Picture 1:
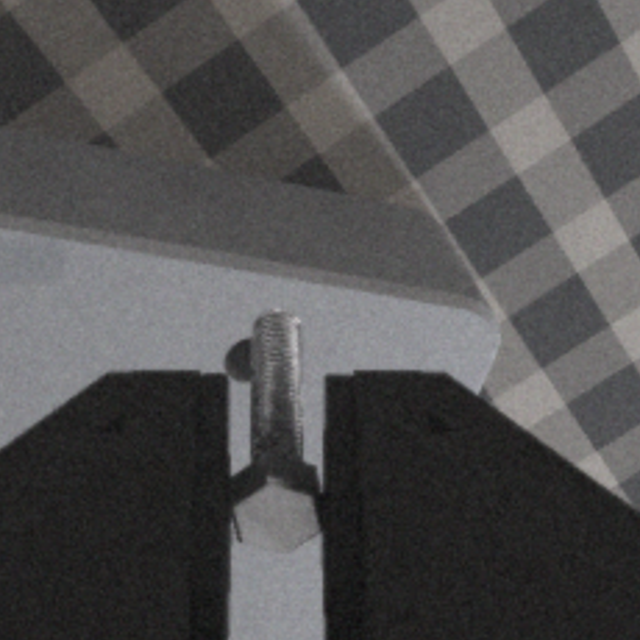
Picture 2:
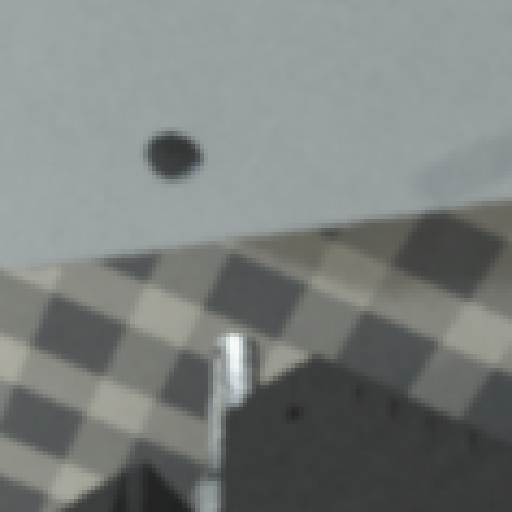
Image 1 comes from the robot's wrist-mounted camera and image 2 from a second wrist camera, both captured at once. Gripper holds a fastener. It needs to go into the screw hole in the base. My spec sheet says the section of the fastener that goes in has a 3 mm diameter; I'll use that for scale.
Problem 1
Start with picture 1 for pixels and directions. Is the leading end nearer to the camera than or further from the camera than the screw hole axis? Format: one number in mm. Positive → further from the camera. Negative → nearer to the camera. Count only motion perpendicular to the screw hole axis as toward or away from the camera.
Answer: -9
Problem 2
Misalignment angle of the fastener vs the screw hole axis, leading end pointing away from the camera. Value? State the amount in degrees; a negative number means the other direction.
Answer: 4.4
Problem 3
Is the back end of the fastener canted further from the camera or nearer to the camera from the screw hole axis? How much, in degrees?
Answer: Nearer, 4.4°
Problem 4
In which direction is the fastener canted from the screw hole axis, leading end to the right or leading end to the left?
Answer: Right
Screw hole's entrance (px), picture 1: (251, 360)
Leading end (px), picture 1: (276, 328)
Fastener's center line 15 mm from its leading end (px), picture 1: (276, 486)
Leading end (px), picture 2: (236, 353)
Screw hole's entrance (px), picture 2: (174, 157)
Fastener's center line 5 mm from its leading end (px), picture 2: (236, 400)
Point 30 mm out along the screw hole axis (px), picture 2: (44, 501)
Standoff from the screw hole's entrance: 10 mm
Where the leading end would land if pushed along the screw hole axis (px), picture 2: (265, 256)
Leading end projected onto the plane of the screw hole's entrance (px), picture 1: (241, 246)
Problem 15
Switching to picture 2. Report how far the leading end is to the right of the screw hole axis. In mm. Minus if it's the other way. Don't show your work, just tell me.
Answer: 7
